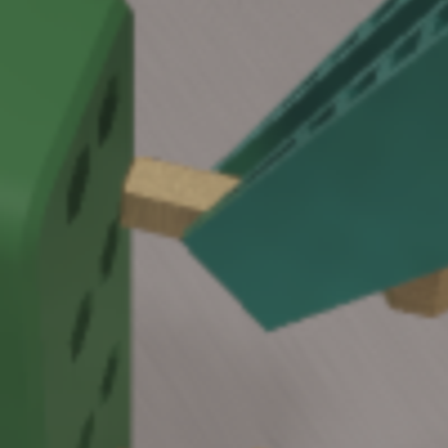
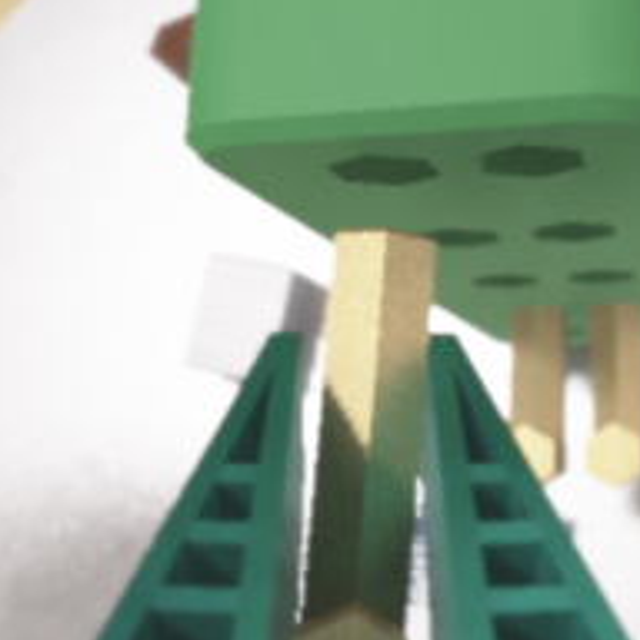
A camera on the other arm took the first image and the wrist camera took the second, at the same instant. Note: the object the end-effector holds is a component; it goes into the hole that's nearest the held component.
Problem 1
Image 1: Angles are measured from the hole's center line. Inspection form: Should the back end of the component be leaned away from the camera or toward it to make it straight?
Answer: The back end should be leaned 3° away from the camera.
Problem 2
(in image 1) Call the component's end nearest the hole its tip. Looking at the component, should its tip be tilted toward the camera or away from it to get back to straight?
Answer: toward
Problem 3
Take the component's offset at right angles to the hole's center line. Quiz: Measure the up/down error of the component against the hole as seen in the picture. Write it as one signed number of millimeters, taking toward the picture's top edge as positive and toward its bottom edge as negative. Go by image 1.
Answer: +0.8 mm
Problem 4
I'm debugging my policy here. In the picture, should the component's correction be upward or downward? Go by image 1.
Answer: Downward
